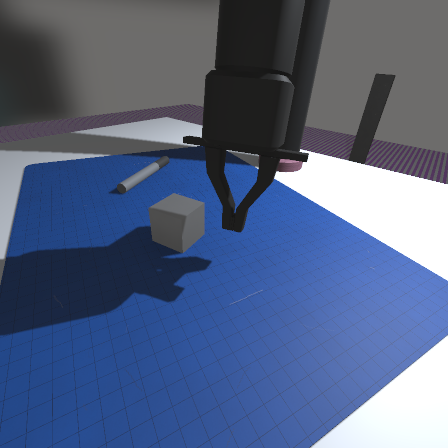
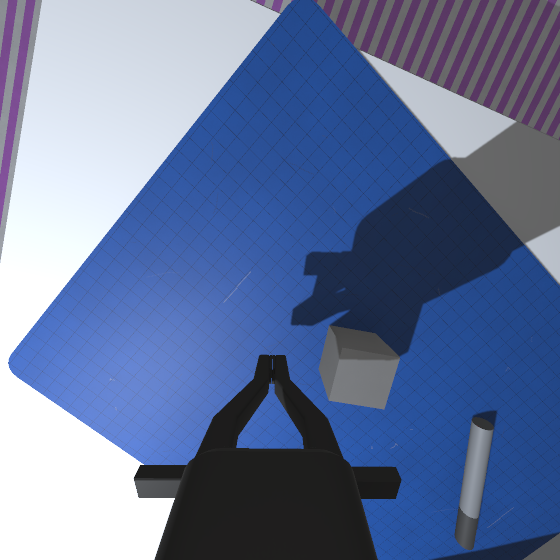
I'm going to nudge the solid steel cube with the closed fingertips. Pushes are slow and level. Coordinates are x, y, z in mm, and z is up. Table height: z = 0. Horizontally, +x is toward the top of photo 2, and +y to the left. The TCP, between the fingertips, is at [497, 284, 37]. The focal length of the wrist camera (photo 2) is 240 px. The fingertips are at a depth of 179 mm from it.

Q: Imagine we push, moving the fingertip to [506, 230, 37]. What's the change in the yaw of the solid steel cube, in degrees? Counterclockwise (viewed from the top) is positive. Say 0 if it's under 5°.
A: -24

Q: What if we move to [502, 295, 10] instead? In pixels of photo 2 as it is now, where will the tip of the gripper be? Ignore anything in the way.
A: [259, 340]

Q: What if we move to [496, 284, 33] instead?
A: [272, 362]

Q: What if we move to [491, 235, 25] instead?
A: [333, 362]

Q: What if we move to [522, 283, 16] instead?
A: [274, 321]

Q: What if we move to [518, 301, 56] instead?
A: [245, 349]
